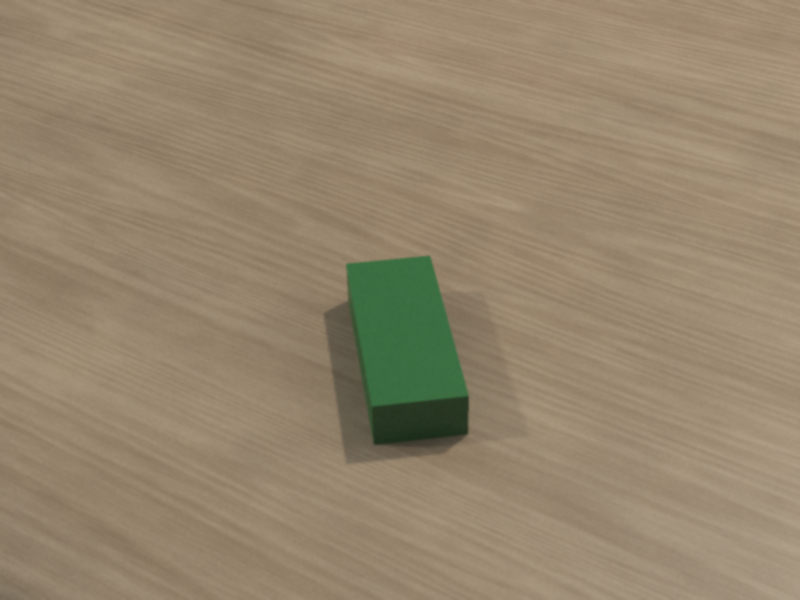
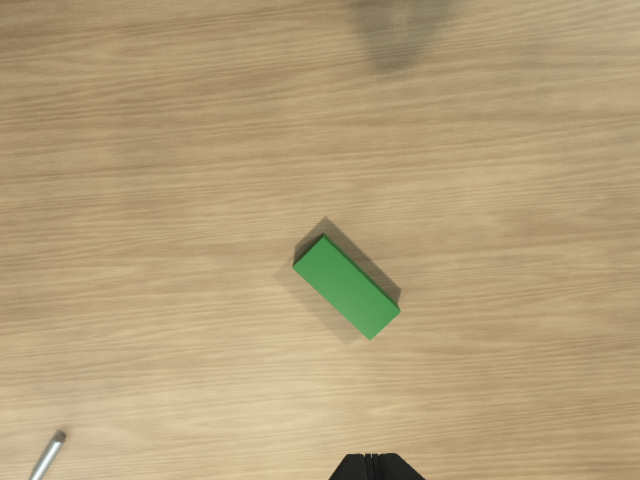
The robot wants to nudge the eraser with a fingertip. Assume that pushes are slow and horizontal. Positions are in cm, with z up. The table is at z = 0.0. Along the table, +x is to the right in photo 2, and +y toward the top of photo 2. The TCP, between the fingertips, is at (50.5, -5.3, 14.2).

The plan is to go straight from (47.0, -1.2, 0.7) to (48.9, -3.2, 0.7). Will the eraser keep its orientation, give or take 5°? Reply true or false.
true
